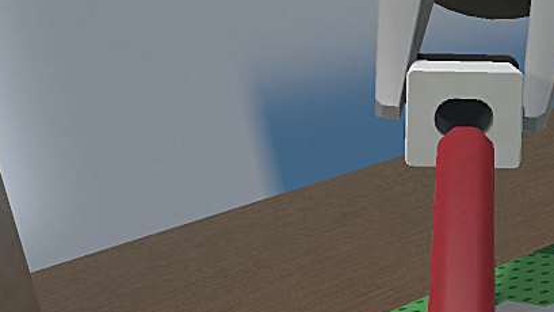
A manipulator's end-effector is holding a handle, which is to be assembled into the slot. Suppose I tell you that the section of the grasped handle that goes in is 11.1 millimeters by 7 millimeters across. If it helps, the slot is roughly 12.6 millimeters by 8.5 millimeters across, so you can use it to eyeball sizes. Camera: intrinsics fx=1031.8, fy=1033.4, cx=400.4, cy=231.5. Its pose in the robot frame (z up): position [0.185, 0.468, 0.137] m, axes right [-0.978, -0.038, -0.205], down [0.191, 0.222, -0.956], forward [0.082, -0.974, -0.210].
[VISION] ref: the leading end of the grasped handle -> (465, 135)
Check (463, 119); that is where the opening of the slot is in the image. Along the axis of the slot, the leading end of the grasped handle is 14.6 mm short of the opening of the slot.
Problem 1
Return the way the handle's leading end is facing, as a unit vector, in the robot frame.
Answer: [-0.14, -0.85, 0.51]
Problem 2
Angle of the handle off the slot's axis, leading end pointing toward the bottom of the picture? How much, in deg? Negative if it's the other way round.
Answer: -33
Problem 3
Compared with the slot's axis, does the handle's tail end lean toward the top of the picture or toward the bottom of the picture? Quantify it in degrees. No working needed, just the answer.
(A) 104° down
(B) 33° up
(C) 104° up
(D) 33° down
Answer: D
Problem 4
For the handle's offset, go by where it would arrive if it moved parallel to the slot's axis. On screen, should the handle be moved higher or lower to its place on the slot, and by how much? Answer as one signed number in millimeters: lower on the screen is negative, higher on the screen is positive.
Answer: +1.7 mm
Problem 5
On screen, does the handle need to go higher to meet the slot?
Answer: Yes
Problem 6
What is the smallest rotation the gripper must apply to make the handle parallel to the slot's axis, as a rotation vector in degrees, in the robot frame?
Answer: [32, 0, 8]
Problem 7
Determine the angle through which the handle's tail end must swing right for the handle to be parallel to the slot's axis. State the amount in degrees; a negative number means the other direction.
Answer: 2
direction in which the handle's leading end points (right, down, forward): [0.06, -0.70, 0.71]
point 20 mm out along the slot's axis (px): (465, 129)
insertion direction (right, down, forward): [0.04, -0.21, 0.98]
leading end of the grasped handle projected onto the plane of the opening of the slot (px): (464, 127)
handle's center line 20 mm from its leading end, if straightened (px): (468, 148)
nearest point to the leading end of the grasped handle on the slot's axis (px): (465, 126)
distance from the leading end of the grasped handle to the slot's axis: 1.7 mm
